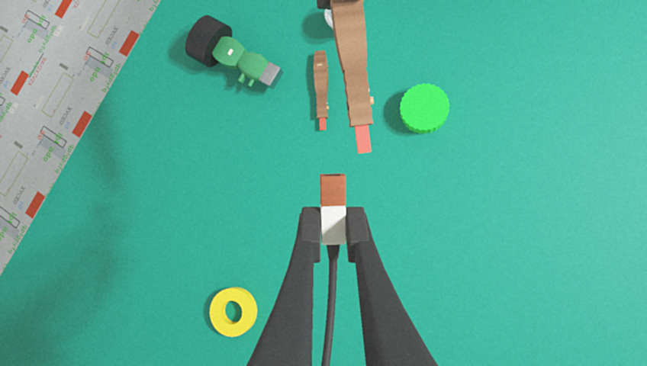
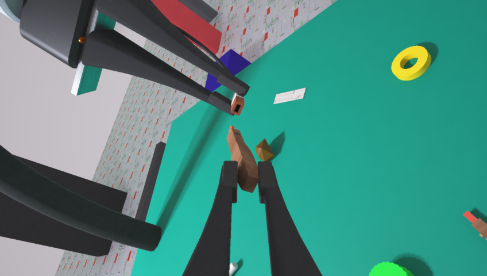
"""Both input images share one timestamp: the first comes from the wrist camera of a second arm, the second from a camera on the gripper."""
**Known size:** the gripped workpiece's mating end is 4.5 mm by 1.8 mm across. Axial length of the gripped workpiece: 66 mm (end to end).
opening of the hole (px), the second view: (237, 108)
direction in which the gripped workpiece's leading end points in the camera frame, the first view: [0.13, 0.99, 0.03]
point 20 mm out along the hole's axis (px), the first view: (331, 118)
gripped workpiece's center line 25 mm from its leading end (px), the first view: (355, 82)
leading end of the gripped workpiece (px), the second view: (231, 128)
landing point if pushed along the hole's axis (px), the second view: (231, 123)

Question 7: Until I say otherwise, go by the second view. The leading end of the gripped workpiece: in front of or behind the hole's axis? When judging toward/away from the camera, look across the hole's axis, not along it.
behind

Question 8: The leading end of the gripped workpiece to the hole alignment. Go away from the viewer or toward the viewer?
toward
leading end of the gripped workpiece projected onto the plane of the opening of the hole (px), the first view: (364, 174)

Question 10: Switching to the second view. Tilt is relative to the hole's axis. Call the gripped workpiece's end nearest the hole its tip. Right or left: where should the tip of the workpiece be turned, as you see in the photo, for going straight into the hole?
right

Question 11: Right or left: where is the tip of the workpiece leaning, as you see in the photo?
left
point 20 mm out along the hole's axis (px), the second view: (237, 121)
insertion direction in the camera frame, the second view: [0.00, -0.44, 0.90]
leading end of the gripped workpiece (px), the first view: (364, 152)
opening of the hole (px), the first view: (332, 175)

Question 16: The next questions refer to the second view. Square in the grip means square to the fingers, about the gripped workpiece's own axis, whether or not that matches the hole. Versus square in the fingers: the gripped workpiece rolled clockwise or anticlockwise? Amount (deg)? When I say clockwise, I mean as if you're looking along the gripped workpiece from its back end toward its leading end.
Hard to tell from this view: somewhere between 27 degrees clockwise and 7 degrees anticlockwise. I'd look again from closer, or from another side.

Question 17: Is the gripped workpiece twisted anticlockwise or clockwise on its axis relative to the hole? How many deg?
Unclear from this view: somewhere between 24 degrees clockwise and 10 degrees anticlockwise. A closer look or another angle would help.
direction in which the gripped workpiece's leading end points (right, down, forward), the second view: [-0.17, -0.40, 0.90]

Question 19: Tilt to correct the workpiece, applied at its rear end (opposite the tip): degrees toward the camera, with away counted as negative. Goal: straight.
-3°

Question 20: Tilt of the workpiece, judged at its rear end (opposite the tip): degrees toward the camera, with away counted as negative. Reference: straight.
3°
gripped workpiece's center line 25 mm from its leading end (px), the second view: (237, 145)
